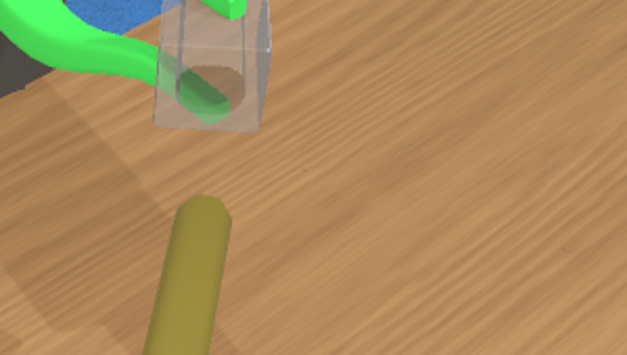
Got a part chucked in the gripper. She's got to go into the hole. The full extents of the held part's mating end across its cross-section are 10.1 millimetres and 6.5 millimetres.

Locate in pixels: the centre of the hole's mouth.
(210,90)
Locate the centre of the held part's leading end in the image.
(206,204)
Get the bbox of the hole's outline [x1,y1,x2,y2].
[175, 65, 245, 114]
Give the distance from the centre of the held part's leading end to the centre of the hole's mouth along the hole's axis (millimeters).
34.8 mm
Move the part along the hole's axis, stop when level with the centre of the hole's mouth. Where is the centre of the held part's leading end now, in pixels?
(209,101)
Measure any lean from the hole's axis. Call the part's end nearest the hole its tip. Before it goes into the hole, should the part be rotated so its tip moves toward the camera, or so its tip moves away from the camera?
It should be rotated so its tip moves away from the camera.
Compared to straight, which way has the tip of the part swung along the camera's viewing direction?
Toward the camera
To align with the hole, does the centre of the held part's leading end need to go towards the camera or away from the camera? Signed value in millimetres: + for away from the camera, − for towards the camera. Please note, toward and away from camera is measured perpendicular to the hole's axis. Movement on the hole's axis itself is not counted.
-2.5
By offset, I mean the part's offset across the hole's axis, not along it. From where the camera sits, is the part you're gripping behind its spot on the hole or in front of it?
Behind
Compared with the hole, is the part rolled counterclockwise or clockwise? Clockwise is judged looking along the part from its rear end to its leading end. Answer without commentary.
Clockwise
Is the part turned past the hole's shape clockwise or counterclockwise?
clockwise
